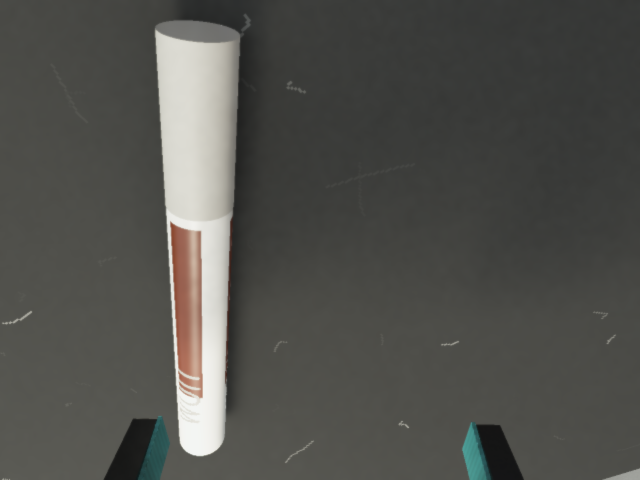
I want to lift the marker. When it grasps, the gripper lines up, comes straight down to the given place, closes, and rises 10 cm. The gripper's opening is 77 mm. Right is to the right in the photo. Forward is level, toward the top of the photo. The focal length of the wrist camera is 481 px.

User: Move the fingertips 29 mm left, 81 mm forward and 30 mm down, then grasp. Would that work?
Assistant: Yes.
